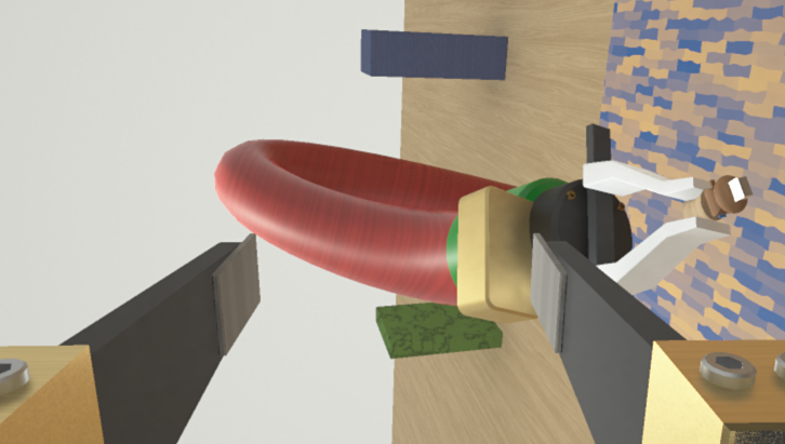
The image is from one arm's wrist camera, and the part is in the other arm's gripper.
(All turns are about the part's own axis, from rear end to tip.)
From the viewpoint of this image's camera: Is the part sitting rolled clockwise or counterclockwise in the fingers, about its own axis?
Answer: counterclockwise
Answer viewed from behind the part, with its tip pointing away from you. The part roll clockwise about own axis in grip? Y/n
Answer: yes
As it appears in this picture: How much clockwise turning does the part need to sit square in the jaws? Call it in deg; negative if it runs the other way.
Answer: 15
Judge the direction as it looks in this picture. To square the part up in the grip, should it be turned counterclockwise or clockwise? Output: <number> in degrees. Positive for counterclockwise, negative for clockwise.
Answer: -15
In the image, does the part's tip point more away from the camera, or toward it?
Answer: toward
